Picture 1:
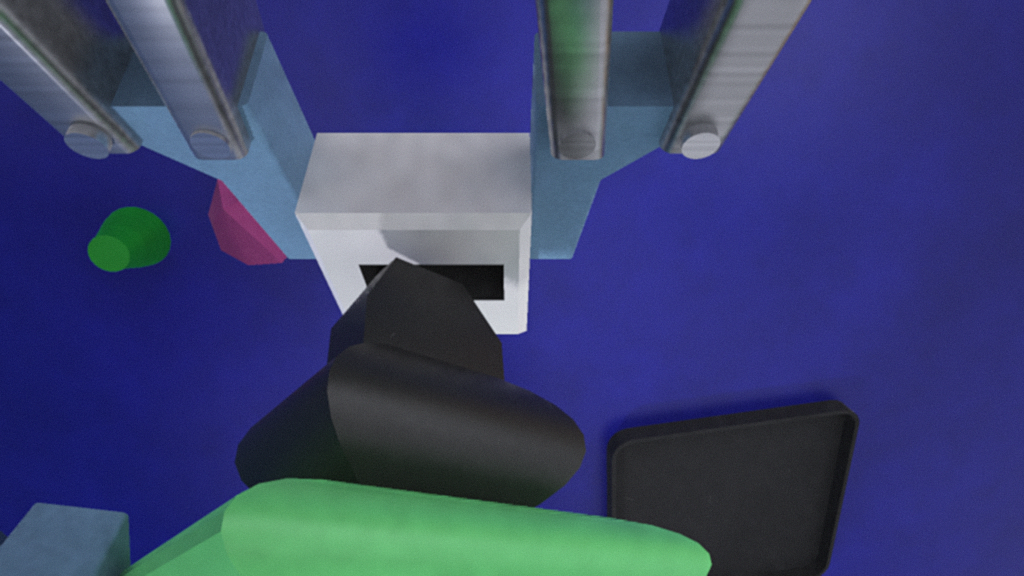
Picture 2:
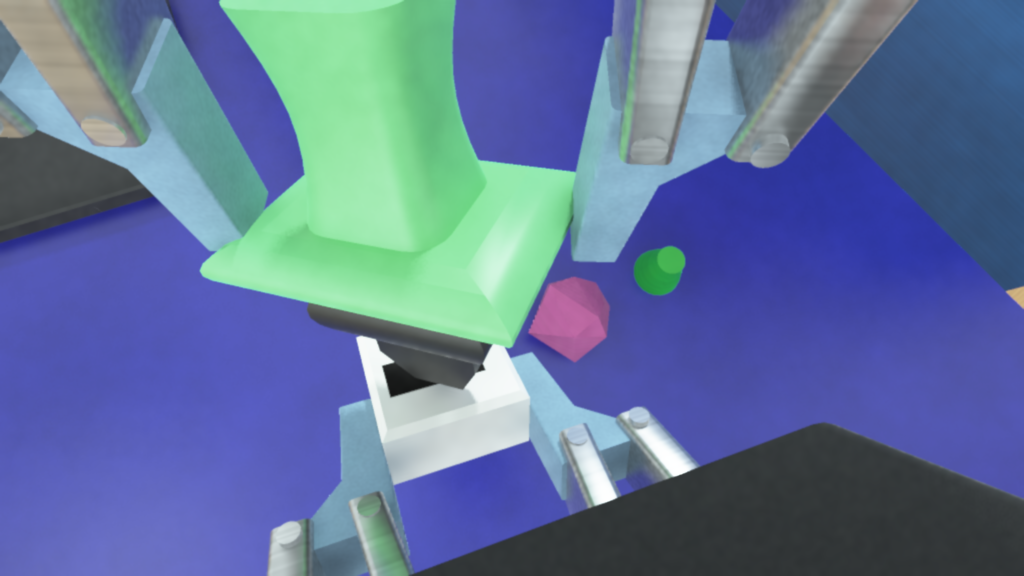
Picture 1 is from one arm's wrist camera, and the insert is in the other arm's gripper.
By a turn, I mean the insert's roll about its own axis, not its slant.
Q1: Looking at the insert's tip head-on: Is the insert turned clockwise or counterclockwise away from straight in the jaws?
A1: counterclockwise
